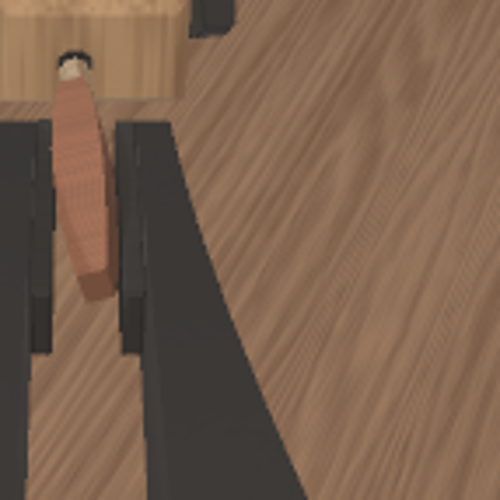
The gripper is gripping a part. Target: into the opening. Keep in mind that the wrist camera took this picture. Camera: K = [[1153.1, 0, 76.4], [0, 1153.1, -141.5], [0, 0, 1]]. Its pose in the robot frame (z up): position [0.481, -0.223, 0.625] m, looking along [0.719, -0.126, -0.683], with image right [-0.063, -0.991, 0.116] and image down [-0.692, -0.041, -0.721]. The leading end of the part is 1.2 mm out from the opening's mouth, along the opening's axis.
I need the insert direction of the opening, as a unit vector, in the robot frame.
[0.95, -0.07, -0.30]
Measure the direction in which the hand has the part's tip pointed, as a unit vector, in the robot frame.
[0.95, -0.03, -0.31]
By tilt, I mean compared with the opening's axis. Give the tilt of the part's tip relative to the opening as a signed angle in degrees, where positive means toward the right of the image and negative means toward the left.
-2°
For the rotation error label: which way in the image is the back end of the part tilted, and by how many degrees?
Right, 2°
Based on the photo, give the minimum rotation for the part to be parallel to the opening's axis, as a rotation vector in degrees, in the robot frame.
[-1, -1, -2]
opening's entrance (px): [75, 63]
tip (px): [74, 69]
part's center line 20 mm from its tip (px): [84, 171]
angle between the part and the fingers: 3°
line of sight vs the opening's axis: 36°
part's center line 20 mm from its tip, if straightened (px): [78, 172]
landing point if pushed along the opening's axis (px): [74, 64]
